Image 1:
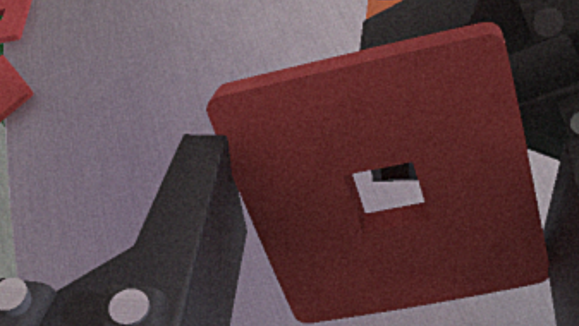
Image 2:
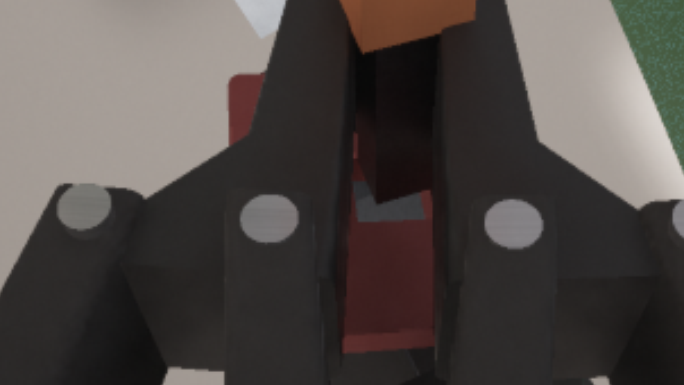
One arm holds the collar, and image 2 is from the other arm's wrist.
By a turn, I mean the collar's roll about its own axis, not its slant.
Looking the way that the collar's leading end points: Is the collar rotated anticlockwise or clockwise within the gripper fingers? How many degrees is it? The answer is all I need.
15.5° anticlockwise
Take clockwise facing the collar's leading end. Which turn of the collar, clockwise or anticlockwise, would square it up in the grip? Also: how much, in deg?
15.5° anticlockwise
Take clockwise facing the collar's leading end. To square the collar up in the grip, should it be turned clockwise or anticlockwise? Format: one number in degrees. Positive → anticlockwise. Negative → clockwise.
+15.5
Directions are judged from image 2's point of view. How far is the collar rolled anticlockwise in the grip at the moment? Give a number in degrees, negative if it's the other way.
-15.5
